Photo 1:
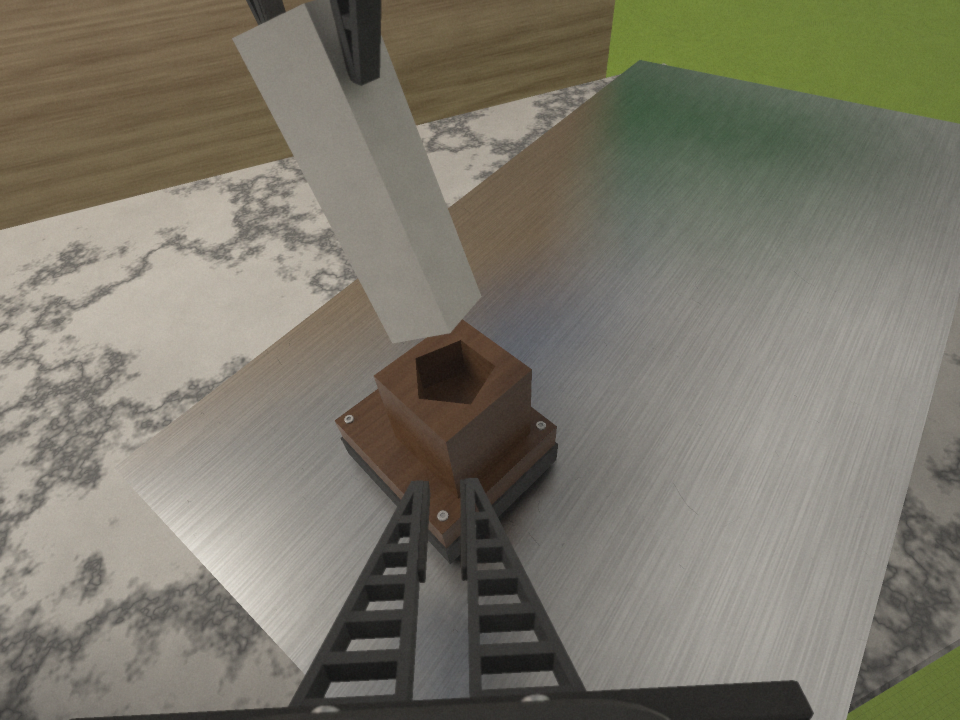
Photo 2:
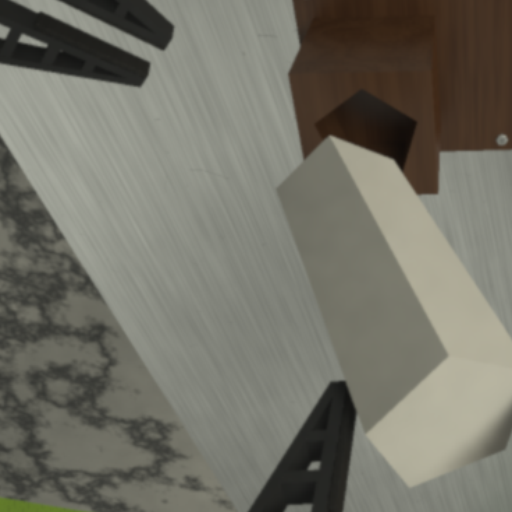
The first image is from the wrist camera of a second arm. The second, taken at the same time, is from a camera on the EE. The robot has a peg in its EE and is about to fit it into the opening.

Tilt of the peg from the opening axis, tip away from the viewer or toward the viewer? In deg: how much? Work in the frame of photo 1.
18 degrees toward
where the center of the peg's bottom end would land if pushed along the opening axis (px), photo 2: (355, 121)
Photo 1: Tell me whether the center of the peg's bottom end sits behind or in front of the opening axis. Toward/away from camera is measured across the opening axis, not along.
in front
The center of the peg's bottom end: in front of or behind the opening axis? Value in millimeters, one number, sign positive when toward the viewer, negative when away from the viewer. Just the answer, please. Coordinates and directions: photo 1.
+6
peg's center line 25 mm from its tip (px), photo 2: (363, 239)
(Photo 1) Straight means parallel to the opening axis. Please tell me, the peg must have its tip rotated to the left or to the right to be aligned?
To the left.
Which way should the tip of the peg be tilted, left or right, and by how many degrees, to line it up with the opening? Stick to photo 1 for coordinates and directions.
Left, 13 degrees
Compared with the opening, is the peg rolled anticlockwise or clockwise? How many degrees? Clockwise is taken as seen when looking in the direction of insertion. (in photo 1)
1 degree anticlockwise
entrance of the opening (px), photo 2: (367, 137)
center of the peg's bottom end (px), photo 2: (339, 190)
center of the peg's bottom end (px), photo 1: (432, 314)
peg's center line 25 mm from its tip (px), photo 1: (401, 246)
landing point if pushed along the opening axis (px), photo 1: (446, 385)
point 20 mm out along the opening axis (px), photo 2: (360, 170)
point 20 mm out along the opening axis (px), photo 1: (446, 339)
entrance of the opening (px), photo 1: (452, 372)
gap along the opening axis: 40 mm
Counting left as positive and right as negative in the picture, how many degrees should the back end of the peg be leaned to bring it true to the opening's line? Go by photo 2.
21°
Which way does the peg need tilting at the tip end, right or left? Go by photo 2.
Right
